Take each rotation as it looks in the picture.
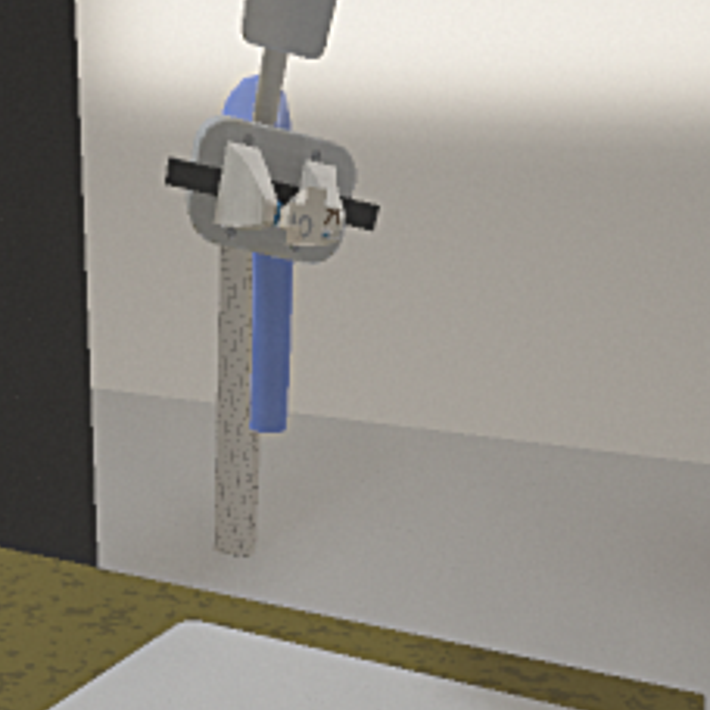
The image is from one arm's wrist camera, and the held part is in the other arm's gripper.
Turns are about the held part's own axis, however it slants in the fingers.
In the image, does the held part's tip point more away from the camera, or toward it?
Toward
